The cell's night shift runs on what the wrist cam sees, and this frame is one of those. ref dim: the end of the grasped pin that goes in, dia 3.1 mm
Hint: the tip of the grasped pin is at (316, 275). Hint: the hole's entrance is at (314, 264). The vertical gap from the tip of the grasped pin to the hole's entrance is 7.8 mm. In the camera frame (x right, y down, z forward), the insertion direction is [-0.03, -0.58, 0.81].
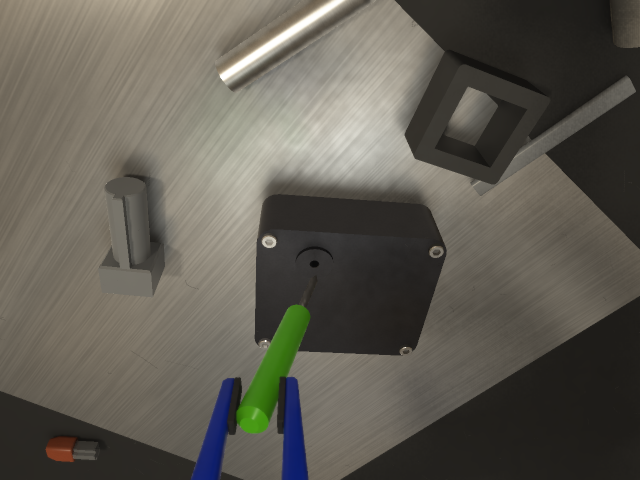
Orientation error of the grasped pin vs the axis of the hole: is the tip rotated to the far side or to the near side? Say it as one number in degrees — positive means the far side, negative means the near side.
+14
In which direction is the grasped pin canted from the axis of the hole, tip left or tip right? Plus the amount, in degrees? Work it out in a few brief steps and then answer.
Tip at (316, 275)
50 mm back along its center line: (285, 343)
If it were straight, that would be at (319, 371)
The difference has a component of 31.9 px left
At about 3.02 px/mm, that's 31.9 / 3.02 = 10.6 mm
Its back end leans asin(10.6 / 50) = 12° that way, so its tip points right
=> right, 12 degrees
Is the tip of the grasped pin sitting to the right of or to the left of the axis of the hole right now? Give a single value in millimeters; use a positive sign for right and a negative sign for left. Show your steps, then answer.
Tip at (316, 275), hole at (314, 264)
Gap along the axis ≈ 7.8 mm
Pushed straight in, it lands at (315, 264)
Its miss has a component of 1.1 px right
Scale that way ≈ 2.28 px/mm
Offset = 1.1 / 2.28 = 0.5 mm
=> +0.5
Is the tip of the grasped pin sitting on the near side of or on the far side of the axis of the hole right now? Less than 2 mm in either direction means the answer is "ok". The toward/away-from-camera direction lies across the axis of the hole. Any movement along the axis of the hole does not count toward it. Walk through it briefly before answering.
Tip at (316, 275), hole at (314, 264)
Gap along the axis ≈ 7.8 mm
Pushed straight in, it lands at (315, 264)
Its miss has a component of 0.2 px to the near side
Scale that way ≈ 1.78 px/mm
Offset = 0.2 / 1.78 = 0.1 mm
=> ok
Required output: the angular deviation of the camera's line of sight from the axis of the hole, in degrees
39 degrees
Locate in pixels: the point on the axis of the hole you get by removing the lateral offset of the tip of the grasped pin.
(314, 275)
